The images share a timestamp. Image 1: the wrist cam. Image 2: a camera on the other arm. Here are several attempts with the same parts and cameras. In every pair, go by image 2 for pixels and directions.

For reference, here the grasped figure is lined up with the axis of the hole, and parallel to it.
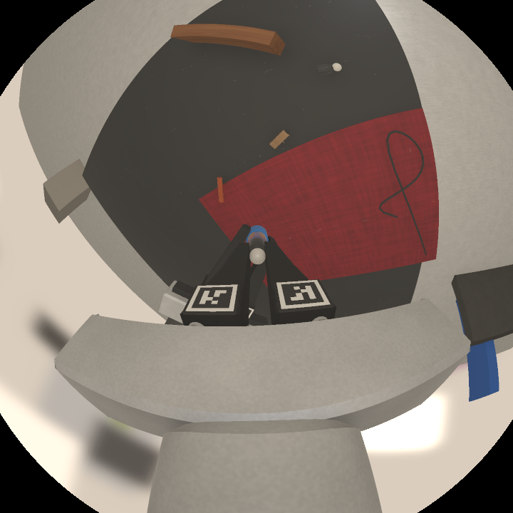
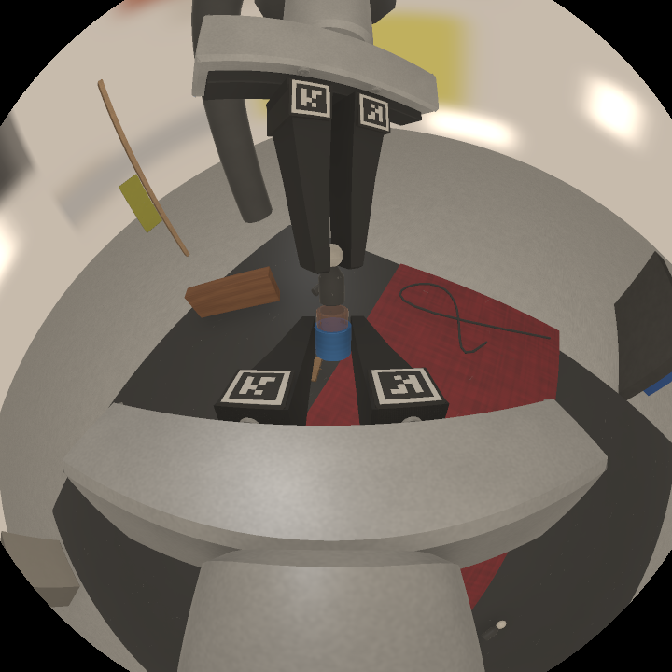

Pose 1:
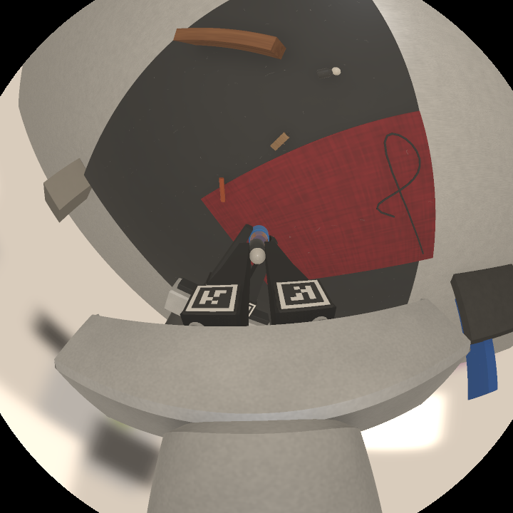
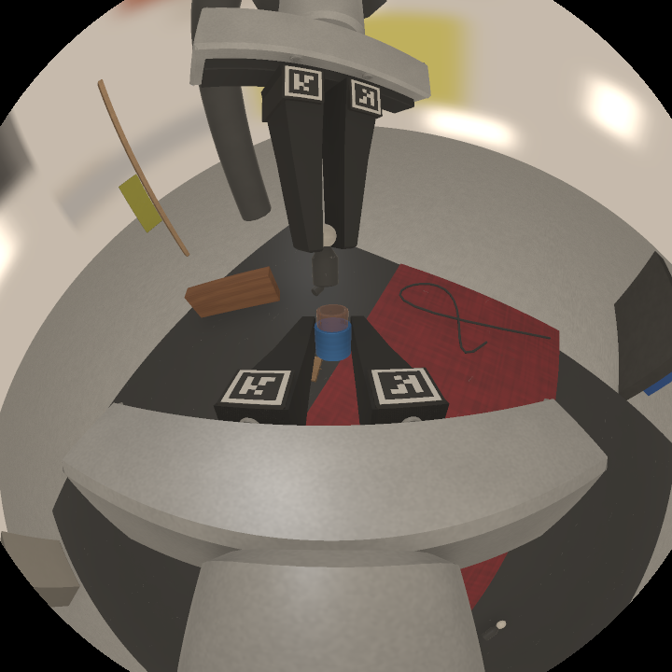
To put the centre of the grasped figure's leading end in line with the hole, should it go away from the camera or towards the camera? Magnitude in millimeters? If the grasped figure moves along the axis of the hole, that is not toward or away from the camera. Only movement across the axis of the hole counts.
towards, 1 mm
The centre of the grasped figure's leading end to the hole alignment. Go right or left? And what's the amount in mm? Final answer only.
right, 3 mm
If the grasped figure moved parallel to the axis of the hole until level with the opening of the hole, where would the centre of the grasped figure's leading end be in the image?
(326, 309)

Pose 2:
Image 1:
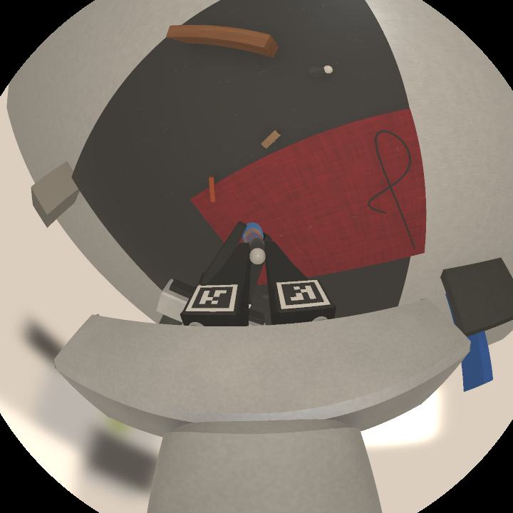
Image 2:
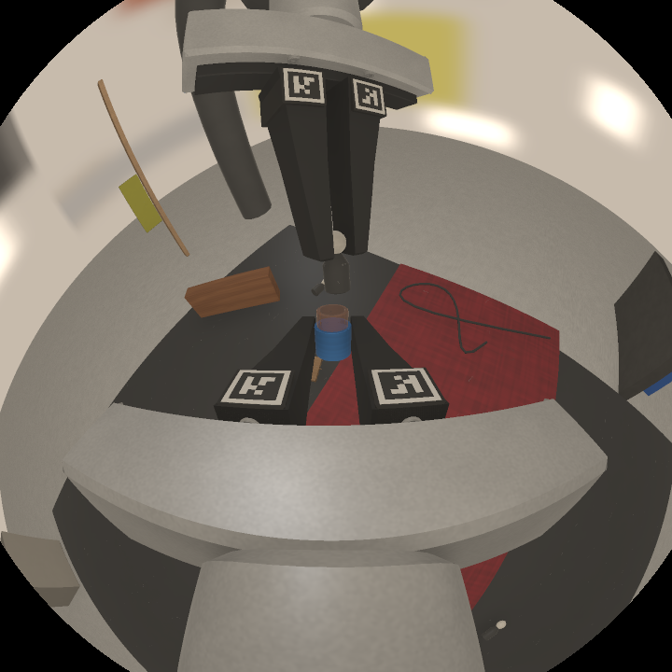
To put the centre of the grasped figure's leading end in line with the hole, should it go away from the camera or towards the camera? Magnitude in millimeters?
0 mm
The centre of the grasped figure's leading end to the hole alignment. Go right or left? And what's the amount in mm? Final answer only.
left, 3 mm
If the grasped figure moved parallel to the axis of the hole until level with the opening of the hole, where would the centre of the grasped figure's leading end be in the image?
(338, 309)

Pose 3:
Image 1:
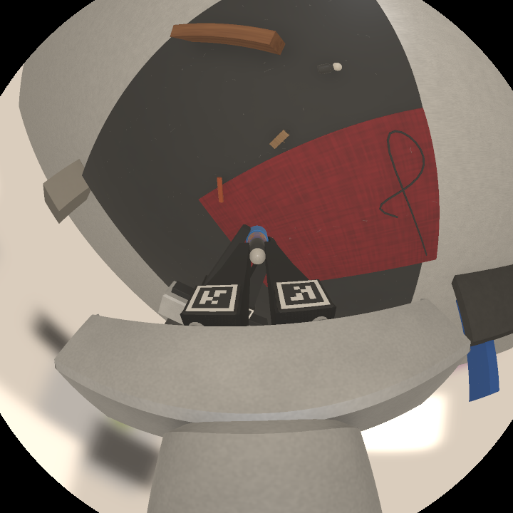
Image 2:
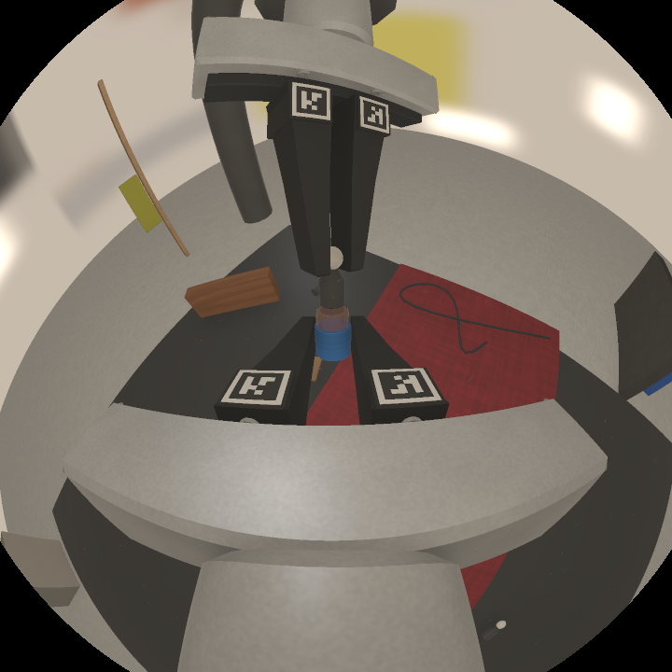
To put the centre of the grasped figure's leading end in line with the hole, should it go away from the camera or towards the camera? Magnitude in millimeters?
0 mm
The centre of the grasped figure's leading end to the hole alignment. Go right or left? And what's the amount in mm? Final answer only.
0 mm
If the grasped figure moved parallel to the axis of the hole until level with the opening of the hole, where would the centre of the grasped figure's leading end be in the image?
(332, 309)
